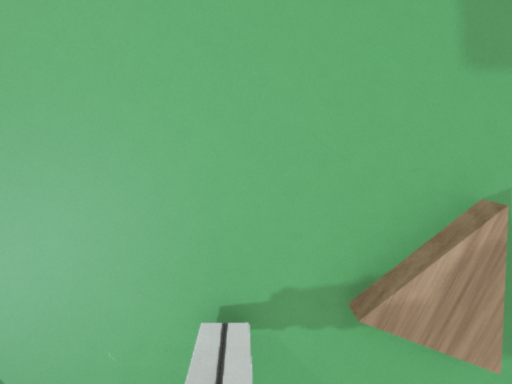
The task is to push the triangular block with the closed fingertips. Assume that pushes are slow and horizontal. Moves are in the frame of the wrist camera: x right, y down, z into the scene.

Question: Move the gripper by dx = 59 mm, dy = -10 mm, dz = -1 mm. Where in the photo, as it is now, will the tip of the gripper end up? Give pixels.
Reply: [376, 306]

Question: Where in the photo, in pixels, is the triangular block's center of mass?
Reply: [444, 294]

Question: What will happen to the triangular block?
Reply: It slides along with almost no turn.
